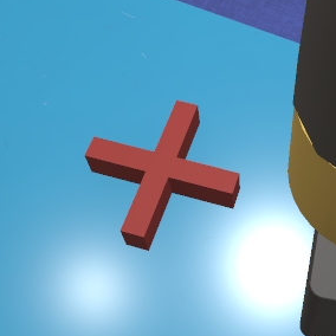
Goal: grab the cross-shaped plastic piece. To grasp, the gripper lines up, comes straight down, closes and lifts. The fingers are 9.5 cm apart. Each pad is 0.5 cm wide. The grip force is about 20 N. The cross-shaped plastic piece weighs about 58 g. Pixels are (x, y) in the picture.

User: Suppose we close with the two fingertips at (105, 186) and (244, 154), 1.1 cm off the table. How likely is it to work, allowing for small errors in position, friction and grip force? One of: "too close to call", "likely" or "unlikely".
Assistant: likely
